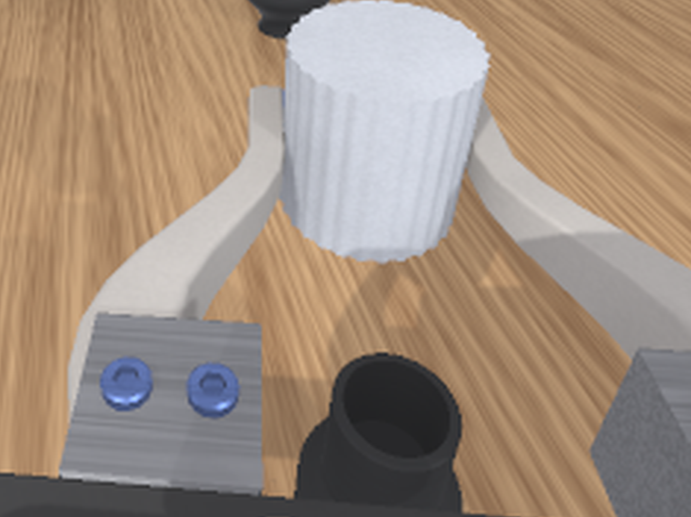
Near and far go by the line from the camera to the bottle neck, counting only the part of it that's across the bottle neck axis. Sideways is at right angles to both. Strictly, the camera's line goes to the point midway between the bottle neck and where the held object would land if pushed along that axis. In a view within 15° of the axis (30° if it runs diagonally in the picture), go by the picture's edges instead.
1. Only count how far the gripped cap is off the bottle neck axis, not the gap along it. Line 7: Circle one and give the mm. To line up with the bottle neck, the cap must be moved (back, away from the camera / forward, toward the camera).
Forward, toward the camera, 15.0 mm
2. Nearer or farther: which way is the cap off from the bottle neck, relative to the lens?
Farther
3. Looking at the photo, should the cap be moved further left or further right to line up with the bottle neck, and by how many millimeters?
Further right, 11.0 mm
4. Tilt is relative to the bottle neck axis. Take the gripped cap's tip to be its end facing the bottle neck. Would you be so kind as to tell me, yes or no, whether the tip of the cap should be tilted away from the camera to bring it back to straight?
No
